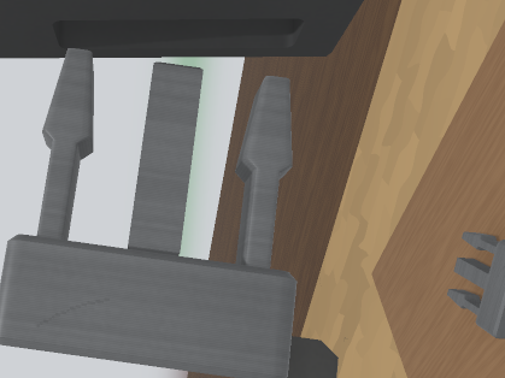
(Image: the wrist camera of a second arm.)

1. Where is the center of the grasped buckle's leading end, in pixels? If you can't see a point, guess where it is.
(176,75)

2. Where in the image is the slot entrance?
(176,34)

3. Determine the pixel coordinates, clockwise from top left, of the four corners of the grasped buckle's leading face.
(67,47), (290,78), (276,102), (71,73)

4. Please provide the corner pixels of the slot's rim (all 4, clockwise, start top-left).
(50,20), (306,18), (292,47), (60,49)

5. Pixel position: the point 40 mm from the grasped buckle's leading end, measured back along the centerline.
(138,357)

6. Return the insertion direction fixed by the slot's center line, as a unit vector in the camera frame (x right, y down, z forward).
[0.01, -0.99, 0.12]

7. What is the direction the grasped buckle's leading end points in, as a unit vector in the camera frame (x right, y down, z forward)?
[0.14, -0.98, 0.15]

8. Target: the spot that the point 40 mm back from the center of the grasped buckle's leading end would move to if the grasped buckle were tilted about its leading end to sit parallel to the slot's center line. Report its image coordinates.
(174,360)

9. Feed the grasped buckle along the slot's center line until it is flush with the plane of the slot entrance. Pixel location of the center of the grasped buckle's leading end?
(176,35)

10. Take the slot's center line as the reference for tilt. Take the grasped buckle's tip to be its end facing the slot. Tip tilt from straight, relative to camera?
2° away from the camera.

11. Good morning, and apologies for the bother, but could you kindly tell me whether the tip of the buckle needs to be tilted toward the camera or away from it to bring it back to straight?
Toward

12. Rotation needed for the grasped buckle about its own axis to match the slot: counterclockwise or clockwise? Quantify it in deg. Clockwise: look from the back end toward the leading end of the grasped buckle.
Counterclockwise, 3°

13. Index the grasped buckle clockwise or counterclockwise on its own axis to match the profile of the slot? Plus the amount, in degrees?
Counterclockwise, 3°

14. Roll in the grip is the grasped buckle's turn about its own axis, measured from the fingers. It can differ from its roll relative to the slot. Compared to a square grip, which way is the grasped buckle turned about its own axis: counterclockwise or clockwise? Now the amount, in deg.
0°

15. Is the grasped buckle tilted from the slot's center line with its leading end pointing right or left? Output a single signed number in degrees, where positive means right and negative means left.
7

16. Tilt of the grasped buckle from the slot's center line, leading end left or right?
Right

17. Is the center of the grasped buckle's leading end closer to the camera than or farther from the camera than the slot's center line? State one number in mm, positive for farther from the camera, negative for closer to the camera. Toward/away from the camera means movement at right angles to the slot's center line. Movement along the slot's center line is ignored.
0.1

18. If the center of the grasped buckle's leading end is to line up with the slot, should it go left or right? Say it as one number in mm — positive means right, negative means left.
0.0
